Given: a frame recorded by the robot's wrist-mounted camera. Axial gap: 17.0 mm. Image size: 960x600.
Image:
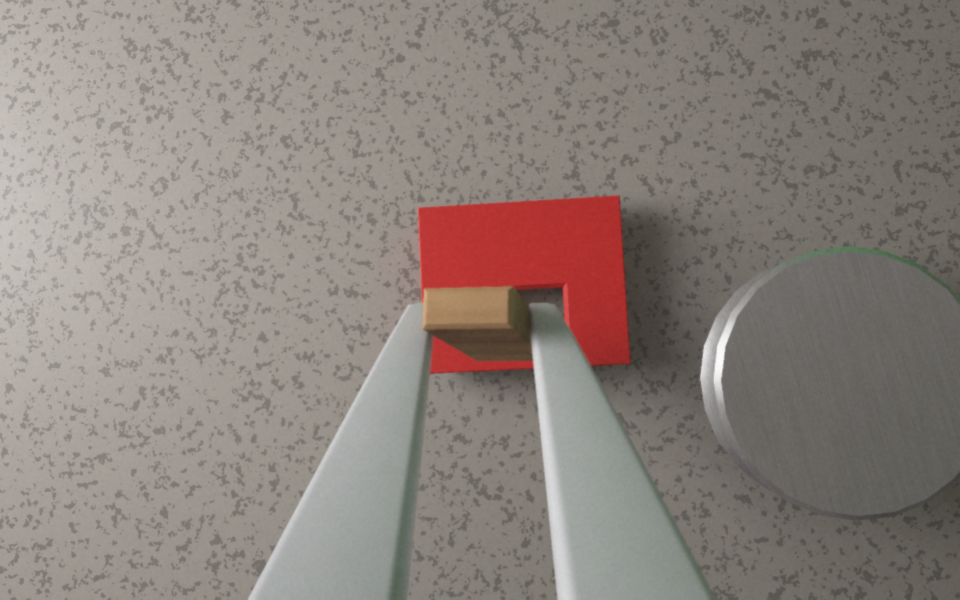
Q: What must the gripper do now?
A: Swing the held workpiece's upper end 9° to the right and 8° toward the bottom of the picture, pivoting on its tip. Turn it 3° anticlockwise, as seen from its upper end. Move the held workpiece 3 mm to the right and 10 mm toward the top of the picture. Then guide it straight in.
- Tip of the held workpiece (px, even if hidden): [511, 345]
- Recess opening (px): [523, 312]
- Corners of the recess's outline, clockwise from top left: [481, 290], [563, 286], [566, 334], [483, 338]
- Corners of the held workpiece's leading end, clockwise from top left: [481, 333], [542, 332], [542, 357], [480, 357]
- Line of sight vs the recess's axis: 3°
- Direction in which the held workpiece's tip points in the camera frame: [0.21, 0.21, 0.96]
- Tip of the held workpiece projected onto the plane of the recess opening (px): [512, 346]
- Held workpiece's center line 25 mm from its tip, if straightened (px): [509, 344]
